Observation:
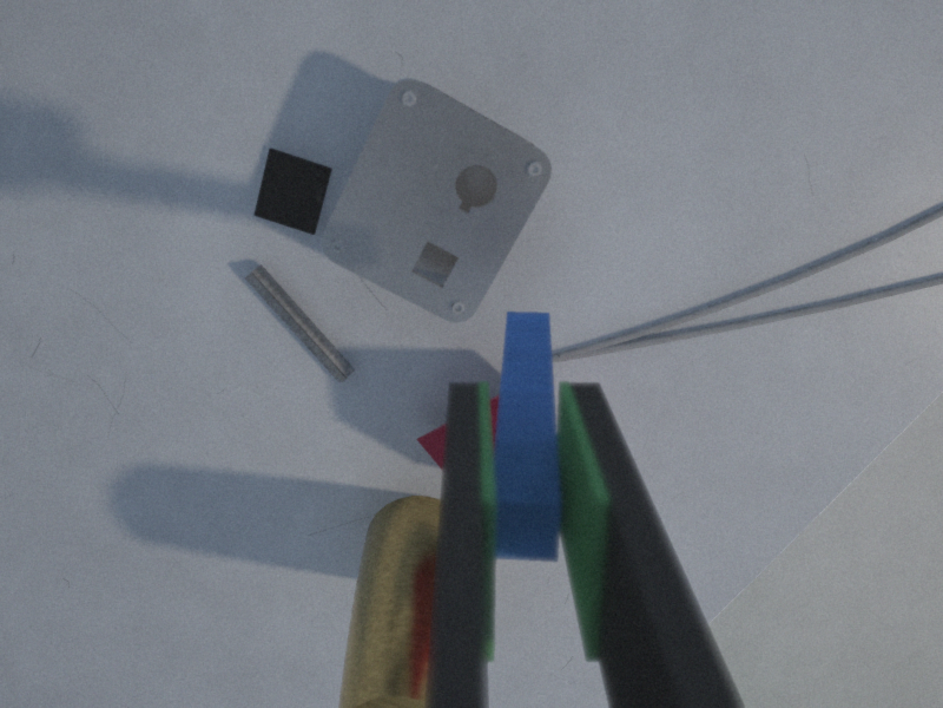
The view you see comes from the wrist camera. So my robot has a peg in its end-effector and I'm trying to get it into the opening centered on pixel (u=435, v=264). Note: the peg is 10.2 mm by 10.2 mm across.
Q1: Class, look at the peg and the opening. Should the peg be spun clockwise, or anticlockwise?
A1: clockwise
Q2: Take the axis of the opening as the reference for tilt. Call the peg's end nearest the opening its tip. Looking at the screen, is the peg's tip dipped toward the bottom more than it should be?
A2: No
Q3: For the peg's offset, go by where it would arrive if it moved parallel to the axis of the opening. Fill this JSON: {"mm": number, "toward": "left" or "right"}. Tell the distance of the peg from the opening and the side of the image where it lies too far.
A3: {"mm": 24.6, "toward": "right"}
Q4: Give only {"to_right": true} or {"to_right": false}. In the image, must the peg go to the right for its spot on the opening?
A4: {"to_right": false}
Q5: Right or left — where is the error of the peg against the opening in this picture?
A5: Right
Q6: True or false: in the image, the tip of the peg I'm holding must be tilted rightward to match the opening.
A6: False
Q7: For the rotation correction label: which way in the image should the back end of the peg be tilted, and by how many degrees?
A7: Right, 4.5°
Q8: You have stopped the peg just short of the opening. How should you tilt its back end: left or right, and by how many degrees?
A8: Right, 4.5°
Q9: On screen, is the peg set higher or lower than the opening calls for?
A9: lower
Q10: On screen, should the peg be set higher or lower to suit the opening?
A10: higher
